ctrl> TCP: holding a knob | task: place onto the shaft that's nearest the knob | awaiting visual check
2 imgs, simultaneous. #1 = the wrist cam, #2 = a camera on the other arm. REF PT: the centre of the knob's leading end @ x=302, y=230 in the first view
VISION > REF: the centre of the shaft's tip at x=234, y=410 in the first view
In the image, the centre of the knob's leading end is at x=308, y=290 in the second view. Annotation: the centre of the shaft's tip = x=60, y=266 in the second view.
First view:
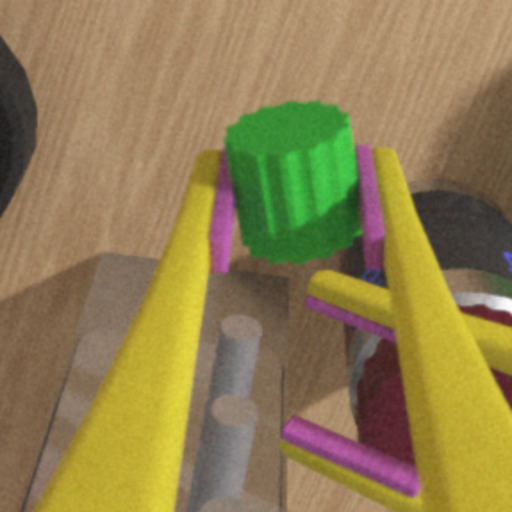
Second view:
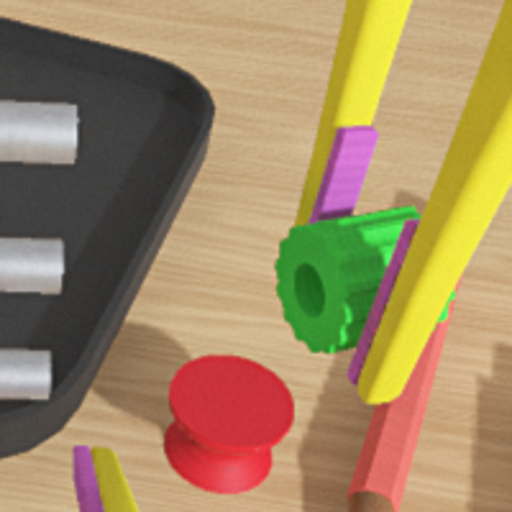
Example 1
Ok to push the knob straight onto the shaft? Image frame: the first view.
No. Tilt the knob's tail end 18 degrees right and 2 degrees farther from the camera, pivoting on its leading end. Move the knob 4.3 mm left and 0.9 mm farther from the camera. Then guide it straight on.
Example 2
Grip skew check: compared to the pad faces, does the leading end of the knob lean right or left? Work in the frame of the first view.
Right
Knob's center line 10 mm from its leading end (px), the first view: x=292, y=162
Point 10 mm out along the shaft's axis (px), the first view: x=246, y=349
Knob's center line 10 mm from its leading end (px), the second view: x=378, y=275
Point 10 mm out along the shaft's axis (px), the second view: x=140, y=269
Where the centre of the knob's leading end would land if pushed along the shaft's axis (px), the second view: x=62, y=281
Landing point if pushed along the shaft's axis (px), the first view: x=264, y=420
